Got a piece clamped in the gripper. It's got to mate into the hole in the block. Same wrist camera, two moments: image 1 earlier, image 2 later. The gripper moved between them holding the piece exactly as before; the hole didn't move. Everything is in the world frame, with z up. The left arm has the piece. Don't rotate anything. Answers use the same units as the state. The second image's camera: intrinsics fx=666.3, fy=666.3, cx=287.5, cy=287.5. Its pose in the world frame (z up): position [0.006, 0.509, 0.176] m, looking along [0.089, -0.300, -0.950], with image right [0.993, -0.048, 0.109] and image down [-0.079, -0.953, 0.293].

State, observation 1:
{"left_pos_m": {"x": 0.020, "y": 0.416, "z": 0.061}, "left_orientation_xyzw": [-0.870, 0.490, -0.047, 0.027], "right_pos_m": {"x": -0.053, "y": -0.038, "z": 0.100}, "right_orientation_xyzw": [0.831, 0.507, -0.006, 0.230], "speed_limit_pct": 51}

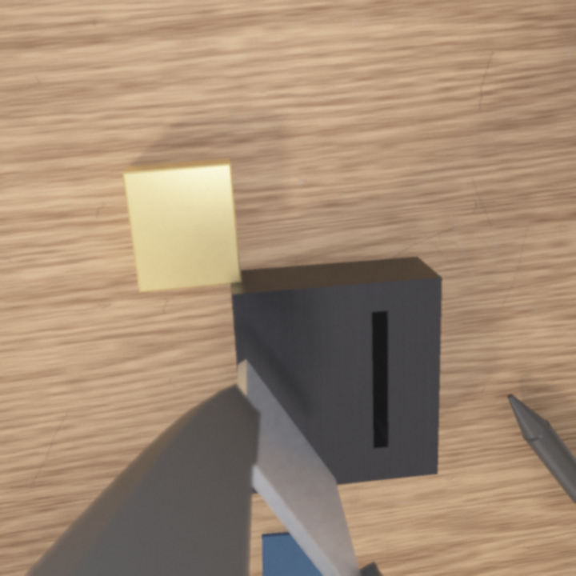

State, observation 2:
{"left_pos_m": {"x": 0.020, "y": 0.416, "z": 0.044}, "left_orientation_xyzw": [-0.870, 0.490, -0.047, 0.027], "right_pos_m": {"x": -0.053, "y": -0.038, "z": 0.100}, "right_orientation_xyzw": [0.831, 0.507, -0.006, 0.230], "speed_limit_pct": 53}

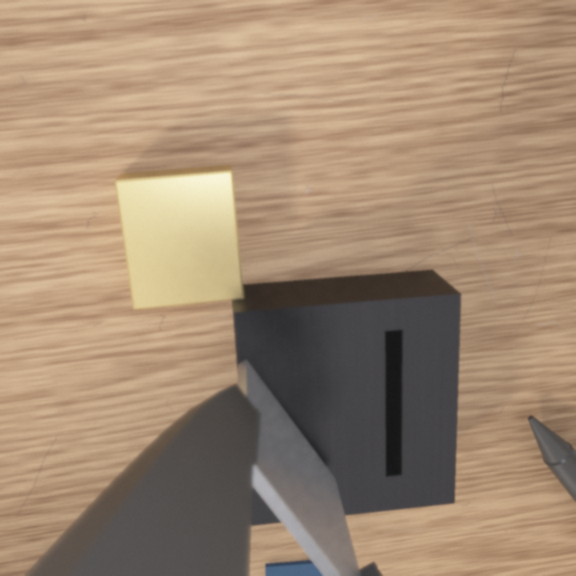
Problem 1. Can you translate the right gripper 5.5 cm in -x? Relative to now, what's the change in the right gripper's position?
{"x": -0.055, "y": 0.000, "z": 0.000}
